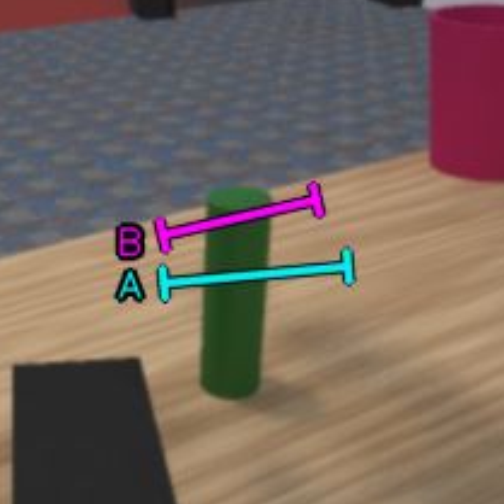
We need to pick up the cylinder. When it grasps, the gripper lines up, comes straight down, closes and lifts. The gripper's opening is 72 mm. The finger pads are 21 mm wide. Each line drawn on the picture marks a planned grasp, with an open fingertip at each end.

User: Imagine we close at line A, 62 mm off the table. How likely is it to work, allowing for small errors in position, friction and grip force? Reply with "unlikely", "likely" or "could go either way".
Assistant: unlikely
